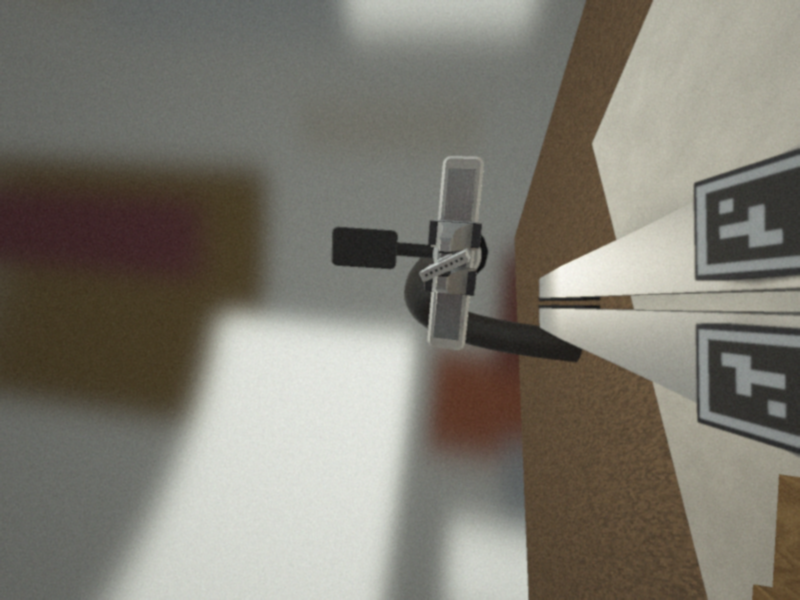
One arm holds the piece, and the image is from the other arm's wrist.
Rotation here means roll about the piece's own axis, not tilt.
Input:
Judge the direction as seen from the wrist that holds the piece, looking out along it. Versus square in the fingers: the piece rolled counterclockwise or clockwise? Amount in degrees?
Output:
30° clockwise
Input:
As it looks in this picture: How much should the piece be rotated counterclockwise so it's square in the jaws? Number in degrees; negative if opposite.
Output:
-30
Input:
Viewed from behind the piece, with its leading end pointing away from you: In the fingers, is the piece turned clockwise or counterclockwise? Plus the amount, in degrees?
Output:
30° clockwise
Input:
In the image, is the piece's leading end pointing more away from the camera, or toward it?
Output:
Toward
